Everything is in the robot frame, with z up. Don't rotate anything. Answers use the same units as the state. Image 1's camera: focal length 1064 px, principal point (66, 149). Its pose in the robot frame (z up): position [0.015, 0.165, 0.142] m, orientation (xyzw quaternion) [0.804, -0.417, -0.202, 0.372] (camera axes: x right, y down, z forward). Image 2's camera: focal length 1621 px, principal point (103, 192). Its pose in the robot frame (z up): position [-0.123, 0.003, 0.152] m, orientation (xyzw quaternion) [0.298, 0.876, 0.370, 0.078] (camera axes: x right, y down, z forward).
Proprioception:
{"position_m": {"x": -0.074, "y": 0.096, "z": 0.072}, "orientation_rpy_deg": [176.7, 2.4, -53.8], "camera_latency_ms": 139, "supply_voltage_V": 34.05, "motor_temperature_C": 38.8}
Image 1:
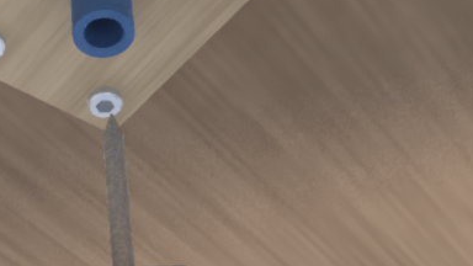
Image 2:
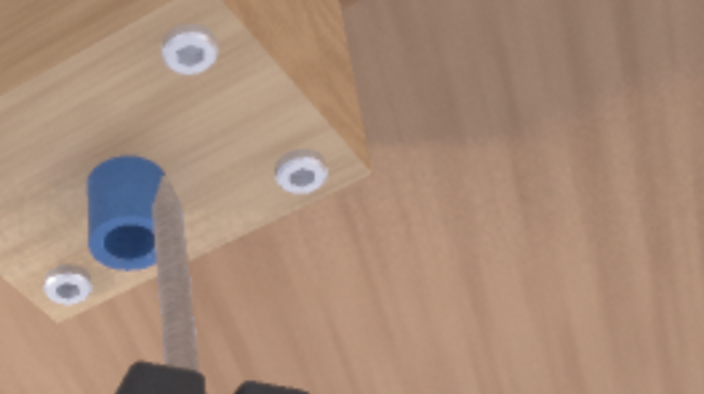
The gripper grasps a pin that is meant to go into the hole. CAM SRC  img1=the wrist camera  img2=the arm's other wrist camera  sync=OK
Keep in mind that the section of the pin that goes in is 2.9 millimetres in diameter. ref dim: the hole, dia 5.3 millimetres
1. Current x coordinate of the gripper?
-0.074 m
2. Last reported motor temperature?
38.8 C
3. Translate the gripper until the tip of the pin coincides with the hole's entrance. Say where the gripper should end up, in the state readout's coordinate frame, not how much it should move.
{"x": -0.065, "y": 0.104, "z": 0.069}
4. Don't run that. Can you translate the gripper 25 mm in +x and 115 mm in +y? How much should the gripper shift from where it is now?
{"x": 0.025, "y": 0.115, "z": 0.000}
